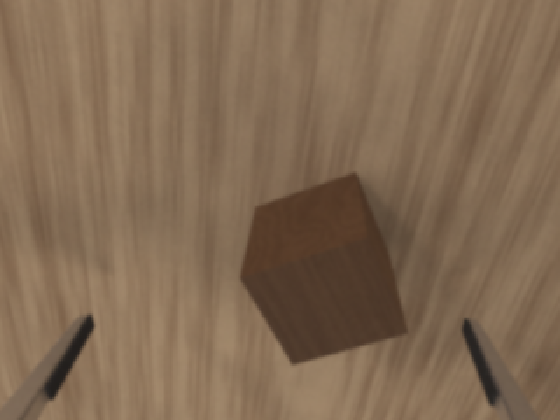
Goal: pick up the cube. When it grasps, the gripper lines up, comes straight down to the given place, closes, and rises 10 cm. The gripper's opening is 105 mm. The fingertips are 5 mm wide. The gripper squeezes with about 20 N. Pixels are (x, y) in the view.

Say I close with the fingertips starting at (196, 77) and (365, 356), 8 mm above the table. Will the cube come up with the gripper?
Yes
